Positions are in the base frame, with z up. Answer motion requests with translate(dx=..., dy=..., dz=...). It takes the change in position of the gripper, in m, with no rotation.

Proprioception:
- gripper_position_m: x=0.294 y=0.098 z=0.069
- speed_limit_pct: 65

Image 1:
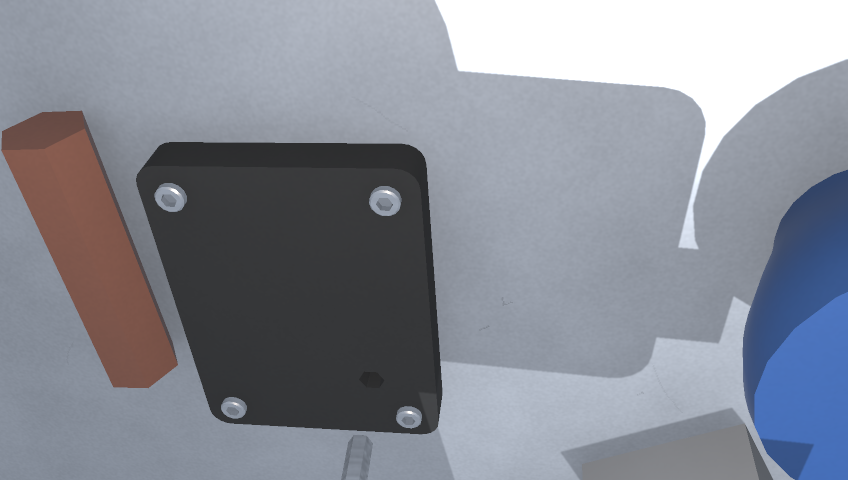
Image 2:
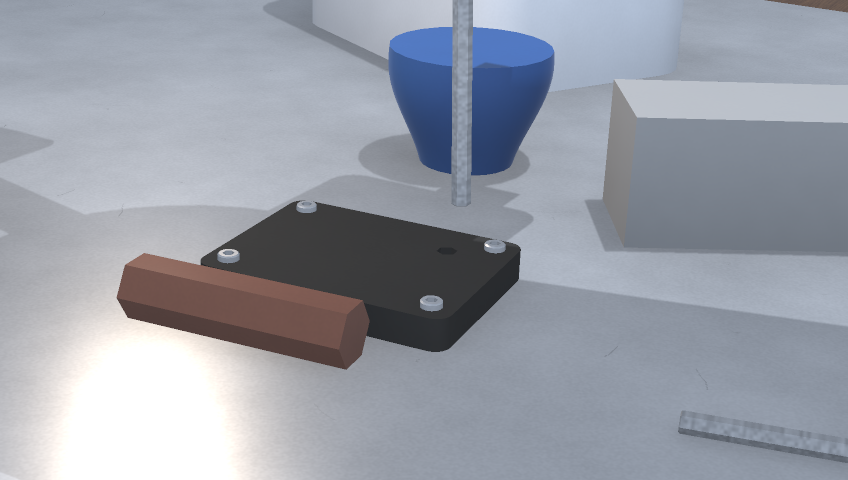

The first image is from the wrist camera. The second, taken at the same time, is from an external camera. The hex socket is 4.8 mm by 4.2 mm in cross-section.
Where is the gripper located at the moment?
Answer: x=0.294 y=0.098 z=0.069
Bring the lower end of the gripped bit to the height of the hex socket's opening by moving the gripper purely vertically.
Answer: translate(dx=0.000, dy=0.000, dz=-0.012)
